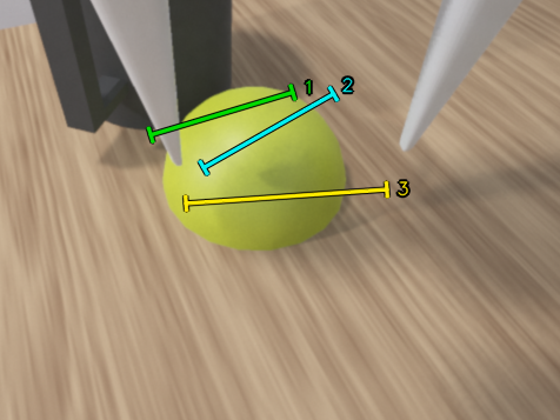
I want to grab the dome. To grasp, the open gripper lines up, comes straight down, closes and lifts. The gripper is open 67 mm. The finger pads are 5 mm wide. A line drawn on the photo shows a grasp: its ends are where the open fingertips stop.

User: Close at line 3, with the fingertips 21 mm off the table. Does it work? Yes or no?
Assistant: No
